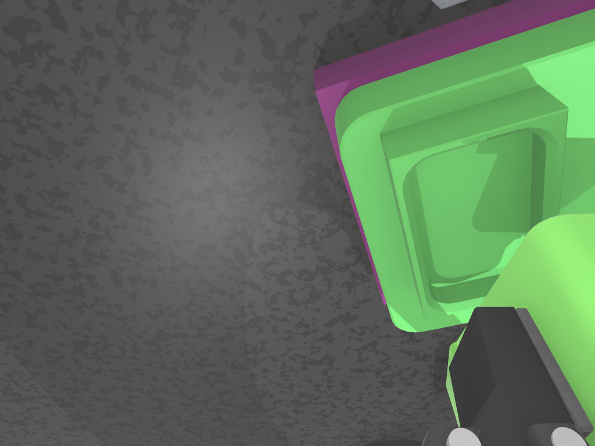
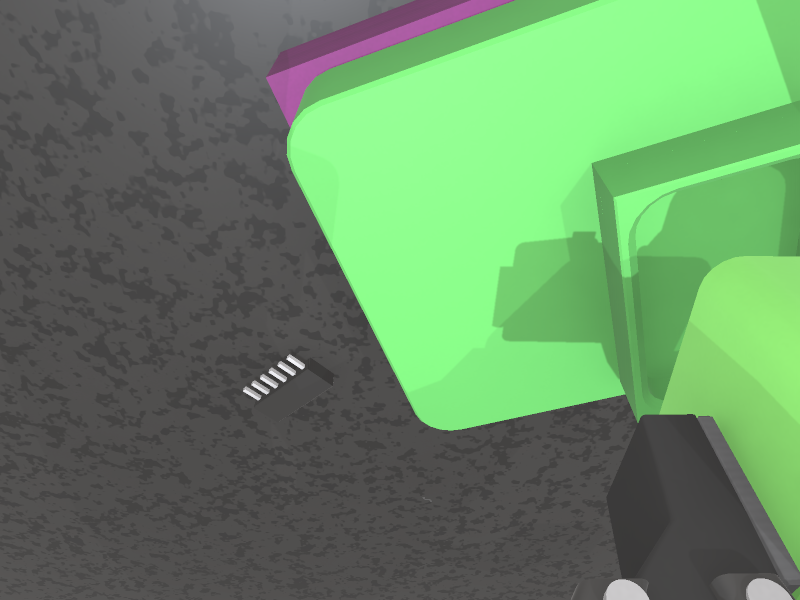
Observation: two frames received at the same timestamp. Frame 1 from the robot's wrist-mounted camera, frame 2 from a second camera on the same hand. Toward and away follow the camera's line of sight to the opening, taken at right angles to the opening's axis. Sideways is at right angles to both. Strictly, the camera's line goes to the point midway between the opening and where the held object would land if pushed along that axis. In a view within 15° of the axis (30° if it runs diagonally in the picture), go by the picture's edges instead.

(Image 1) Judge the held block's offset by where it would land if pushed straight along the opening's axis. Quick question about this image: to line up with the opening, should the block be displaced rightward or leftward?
It should be displaced leftward.

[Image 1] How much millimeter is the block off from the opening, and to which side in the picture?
6.8 mm to the right

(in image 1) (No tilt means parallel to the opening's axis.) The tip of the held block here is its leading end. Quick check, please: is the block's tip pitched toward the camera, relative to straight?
Yes

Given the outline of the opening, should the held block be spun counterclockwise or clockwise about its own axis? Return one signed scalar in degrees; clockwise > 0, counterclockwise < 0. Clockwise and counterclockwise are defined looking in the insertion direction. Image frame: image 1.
-19

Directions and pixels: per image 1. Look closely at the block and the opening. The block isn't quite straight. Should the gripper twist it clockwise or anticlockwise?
anticlockwise

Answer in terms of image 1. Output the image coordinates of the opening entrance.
x=482, y=236

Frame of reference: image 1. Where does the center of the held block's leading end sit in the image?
x=546, y=291

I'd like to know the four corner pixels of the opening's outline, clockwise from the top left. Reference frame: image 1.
x=405, y=168, x=551, y=127, x=541, y=289, x=434, y=312

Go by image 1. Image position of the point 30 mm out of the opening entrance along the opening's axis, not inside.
x=528, y=321

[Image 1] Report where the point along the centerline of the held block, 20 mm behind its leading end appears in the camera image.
x=591, y=373

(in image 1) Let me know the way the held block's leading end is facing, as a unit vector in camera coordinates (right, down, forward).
[-0.05, -0.74, 0.67]

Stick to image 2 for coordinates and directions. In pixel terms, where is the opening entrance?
x=731, y=306

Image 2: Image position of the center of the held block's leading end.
x=749, y=398

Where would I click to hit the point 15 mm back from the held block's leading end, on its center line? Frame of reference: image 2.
x=798, y=462

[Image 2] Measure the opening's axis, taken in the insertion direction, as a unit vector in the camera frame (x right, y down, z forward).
[-0.01, -0.63, 0.77]

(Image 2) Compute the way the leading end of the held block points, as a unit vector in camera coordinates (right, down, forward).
[0.04, -0.51, 0.86]

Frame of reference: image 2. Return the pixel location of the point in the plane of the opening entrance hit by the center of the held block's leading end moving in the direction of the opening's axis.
x=695, y=315

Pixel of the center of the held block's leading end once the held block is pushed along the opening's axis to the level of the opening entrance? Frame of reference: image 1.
x=507, y=230
